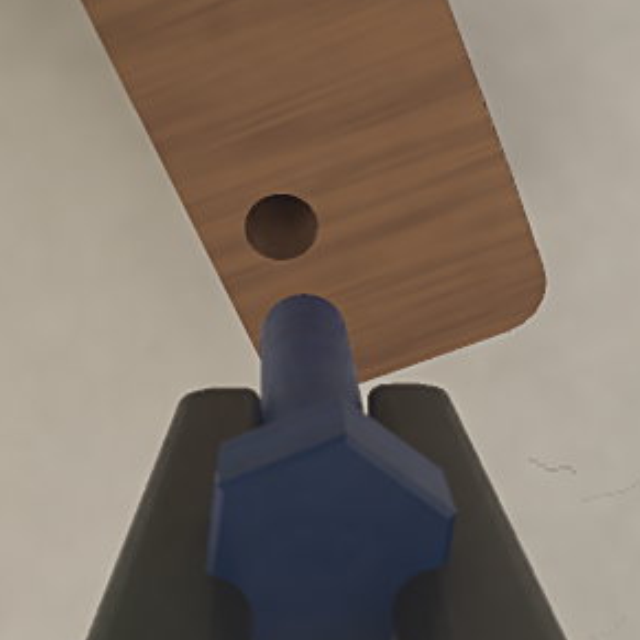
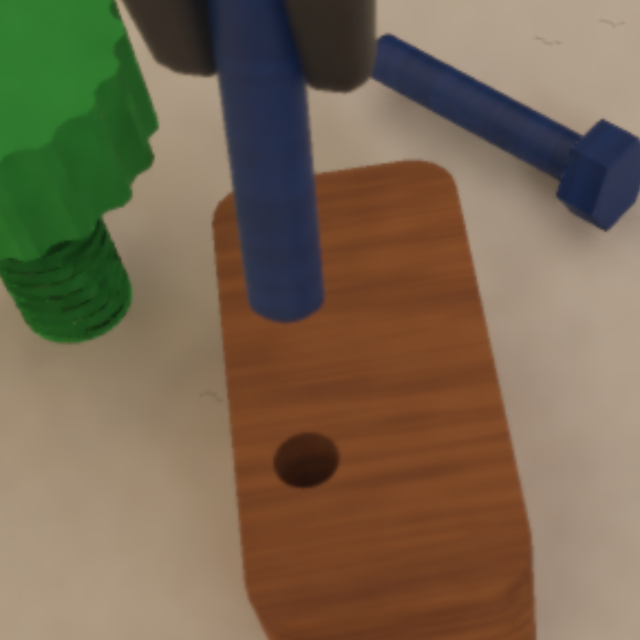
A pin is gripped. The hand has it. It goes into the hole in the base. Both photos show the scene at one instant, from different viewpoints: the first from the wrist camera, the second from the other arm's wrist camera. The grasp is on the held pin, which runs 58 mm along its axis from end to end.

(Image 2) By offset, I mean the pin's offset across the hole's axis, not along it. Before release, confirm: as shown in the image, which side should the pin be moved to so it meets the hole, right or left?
Left
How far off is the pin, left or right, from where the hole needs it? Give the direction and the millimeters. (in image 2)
3.4 mm right
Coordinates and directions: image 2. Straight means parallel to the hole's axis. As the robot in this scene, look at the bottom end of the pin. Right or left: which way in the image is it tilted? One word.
left
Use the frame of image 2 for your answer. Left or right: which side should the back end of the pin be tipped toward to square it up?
Left
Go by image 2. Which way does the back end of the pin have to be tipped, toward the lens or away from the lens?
Toward the lens
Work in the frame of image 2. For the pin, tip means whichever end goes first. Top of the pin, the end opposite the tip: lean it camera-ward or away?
Camera-ward
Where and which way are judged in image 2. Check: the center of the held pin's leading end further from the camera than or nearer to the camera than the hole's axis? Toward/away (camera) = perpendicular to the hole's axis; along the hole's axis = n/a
further
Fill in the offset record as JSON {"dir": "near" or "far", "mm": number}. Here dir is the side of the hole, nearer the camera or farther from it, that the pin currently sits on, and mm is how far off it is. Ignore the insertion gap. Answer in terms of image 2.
{"dir": "far", "mm": 1.1}
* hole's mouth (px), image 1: (281, 227)
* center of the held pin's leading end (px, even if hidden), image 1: (303, 333)
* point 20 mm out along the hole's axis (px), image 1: (281, 308)
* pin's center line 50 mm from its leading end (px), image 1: (322, 521)
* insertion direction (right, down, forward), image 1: [-0.01, -0.49, 0.87]
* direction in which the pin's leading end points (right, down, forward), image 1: [-0.02, -0.23, 0.97]
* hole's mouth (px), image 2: (306, 460)
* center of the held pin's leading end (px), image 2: (287, 305)
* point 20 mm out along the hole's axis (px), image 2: (278, 371)
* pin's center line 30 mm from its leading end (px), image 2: (259, 57)
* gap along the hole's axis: 29.9 mm
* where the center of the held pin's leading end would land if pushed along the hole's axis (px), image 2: (328, 447)
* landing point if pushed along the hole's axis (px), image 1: (300, 207)
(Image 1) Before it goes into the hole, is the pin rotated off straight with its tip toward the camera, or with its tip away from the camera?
It's rotated with its tip away from the camera.
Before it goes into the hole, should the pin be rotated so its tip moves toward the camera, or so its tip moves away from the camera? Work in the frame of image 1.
It should be rotated so its tip moves toward the camera.
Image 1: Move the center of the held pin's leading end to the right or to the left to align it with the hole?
left
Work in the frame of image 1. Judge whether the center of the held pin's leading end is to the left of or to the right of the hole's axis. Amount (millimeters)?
right, 2.4 mm
